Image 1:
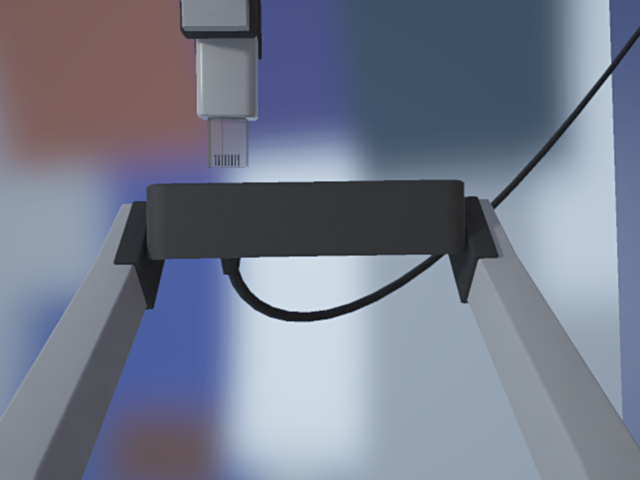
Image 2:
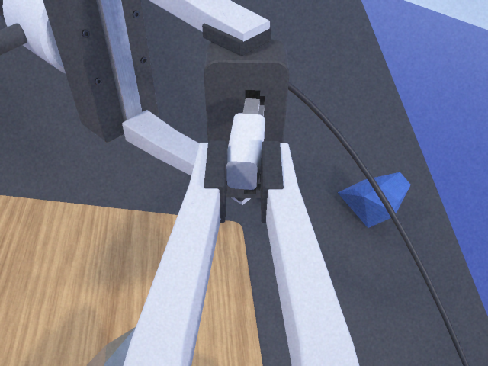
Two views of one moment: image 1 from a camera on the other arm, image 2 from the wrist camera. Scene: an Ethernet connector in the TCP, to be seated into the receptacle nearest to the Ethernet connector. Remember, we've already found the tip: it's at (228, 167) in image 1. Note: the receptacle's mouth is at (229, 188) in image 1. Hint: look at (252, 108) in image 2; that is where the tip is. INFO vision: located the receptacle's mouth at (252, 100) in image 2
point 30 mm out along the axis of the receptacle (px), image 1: (227, 91)
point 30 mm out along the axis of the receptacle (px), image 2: (252, 140)
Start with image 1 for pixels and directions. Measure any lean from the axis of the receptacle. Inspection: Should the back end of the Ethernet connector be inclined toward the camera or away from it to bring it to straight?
The back end should be inclined 6° away from the camera.
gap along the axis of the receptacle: 0.64 cm
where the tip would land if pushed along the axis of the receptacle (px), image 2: (252, 100)
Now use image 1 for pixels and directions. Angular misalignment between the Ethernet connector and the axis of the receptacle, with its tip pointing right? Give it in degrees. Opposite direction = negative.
-1
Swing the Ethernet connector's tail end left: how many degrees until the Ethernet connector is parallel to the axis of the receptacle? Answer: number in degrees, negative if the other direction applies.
1
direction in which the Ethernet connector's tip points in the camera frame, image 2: [0.11, -0.72, 0.69]
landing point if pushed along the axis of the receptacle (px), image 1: (228, 188)
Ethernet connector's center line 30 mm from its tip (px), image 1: (227, 68)
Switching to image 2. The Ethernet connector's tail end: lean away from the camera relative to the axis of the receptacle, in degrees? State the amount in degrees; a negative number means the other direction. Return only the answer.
1
